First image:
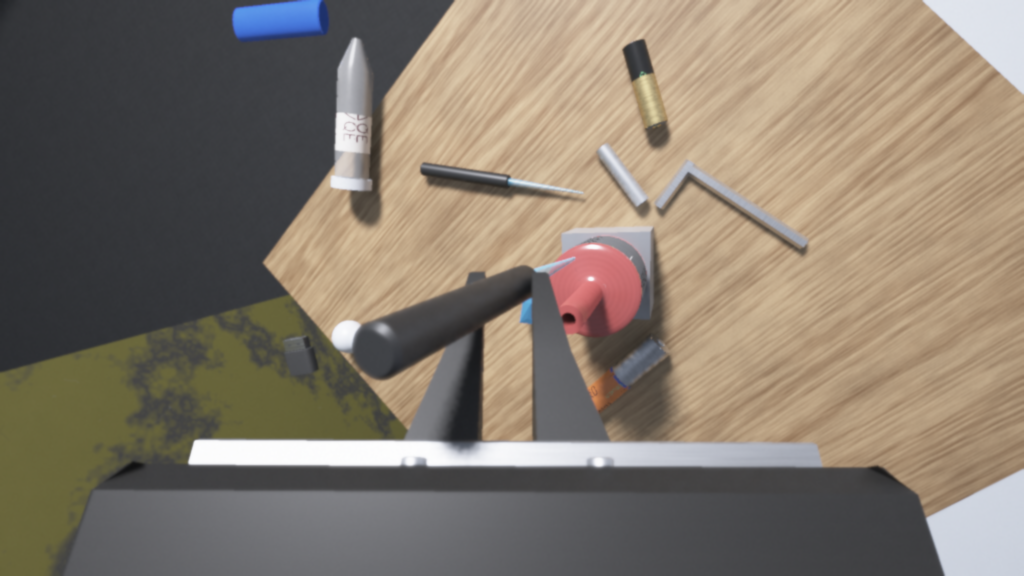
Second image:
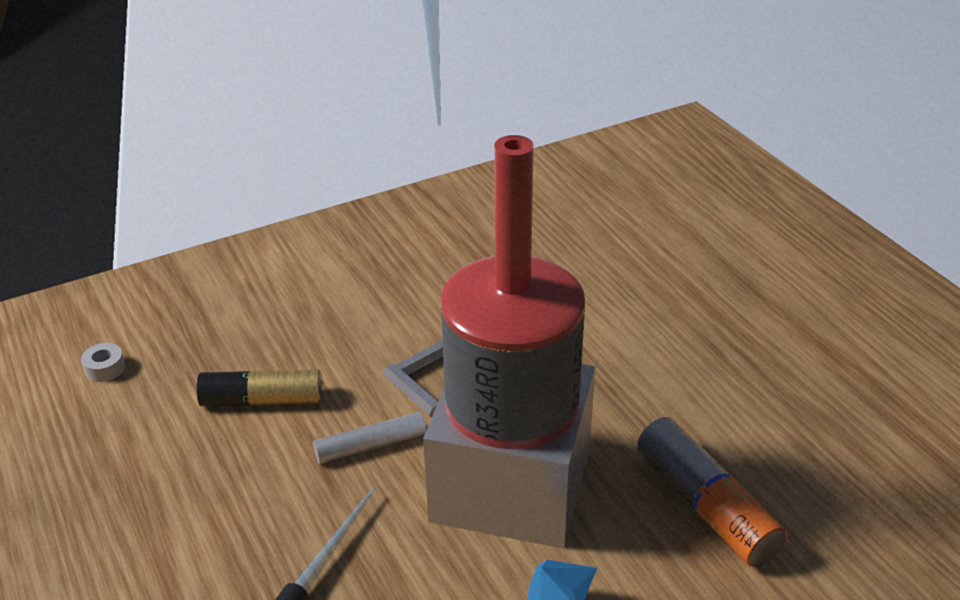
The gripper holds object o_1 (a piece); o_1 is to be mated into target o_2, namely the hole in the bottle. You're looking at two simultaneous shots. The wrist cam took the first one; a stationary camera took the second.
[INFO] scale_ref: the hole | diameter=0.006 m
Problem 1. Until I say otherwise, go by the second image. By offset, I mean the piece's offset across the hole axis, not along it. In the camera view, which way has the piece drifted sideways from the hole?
To the left
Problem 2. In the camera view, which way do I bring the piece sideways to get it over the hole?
To the right
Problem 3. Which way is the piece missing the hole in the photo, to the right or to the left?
It's missing it to the left.
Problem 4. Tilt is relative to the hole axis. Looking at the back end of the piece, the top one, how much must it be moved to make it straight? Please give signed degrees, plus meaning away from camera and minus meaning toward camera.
+4°
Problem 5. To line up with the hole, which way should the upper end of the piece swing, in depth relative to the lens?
Away from the lens
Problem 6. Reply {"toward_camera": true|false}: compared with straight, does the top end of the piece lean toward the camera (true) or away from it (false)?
{"toward_camera": true}
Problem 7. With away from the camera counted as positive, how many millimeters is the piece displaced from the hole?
9.6 mm
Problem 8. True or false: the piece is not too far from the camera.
False
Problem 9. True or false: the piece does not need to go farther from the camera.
True
